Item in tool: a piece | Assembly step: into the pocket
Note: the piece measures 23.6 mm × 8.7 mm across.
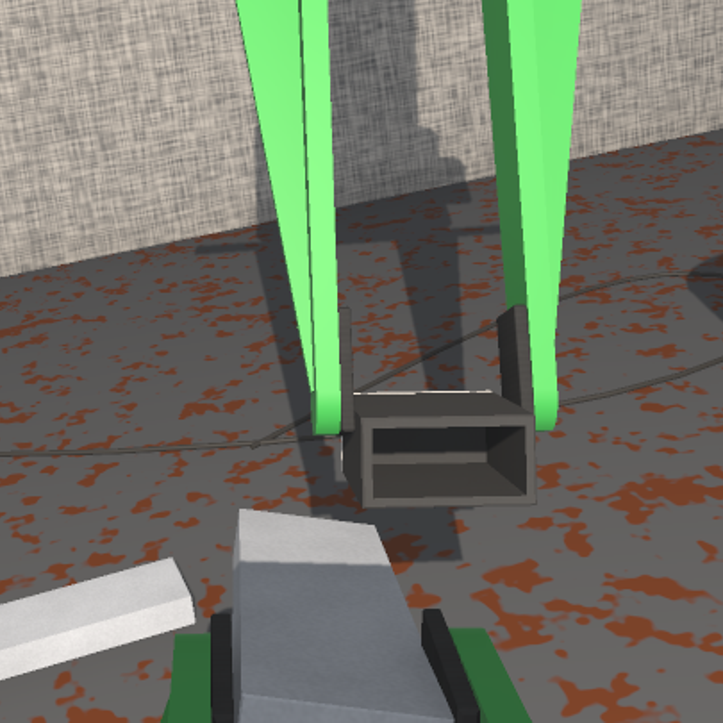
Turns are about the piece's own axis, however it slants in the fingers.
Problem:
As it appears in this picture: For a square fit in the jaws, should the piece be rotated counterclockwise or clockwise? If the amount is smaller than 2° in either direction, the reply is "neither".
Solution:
counterclockwise
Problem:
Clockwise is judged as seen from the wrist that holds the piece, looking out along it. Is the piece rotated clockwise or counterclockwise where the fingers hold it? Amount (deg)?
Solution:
clockwise, 8°
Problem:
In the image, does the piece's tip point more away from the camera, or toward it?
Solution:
away
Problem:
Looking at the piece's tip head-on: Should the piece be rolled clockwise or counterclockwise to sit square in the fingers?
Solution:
clockwise
